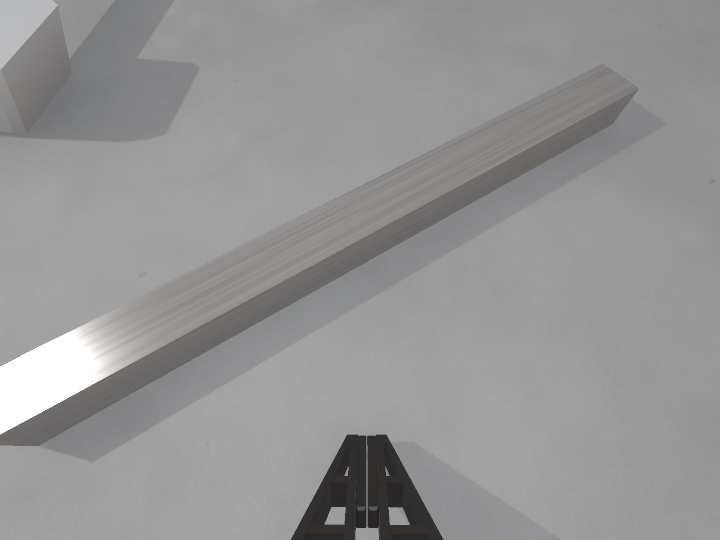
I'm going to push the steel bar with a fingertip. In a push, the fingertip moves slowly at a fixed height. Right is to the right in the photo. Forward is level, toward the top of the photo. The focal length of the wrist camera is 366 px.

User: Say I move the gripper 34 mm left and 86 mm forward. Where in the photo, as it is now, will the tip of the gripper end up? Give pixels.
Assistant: [275, 190]

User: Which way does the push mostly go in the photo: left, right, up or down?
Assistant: up

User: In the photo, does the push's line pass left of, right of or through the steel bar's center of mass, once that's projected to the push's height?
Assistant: Left of it

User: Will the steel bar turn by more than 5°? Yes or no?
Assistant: Yes
